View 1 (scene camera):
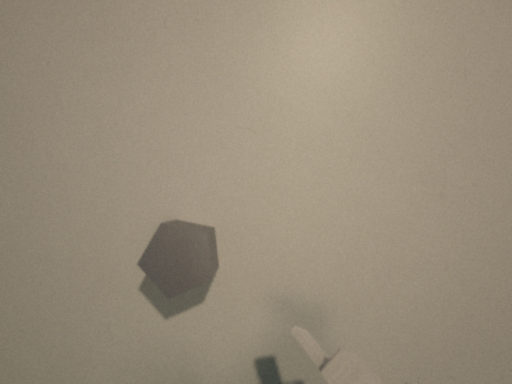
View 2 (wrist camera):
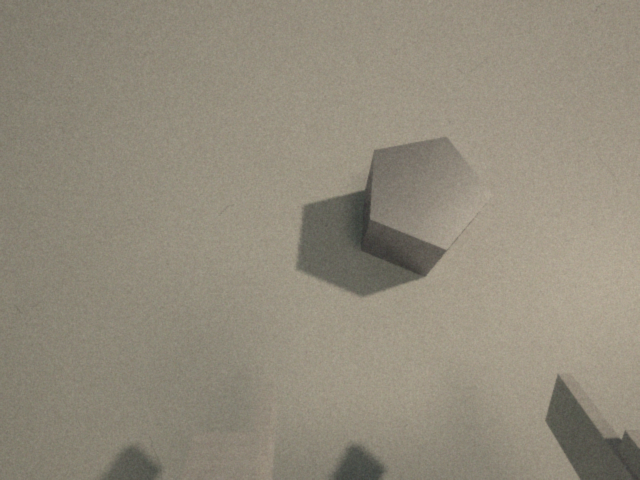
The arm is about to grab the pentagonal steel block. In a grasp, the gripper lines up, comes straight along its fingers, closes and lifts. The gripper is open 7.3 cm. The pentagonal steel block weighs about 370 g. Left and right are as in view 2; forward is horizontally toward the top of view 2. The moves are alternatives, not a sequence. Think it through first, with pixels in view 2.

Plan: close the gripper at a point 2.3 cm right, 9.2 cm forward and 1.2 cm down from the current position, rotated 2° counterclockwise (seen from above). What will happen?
Open fingertips: (350, 132) and (550, 127)
Their height above the table: 4.4 cm
Way in: clear.
Between the pads: nothing. They close 0.7 cm to the side of it.
Answer: The fingers miss it, and close on air.

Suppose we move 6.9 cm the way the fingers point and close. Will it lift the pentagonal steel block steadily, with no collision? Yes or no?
Open fingertips: (288, 273) and (470, 273)
Their height above the table: 0.7 cm
Way in: clear.
The fingers overlap it by 0.7 cm from their tips.
They only catch its edge, so the first finger pushes it aside.
Answer: No
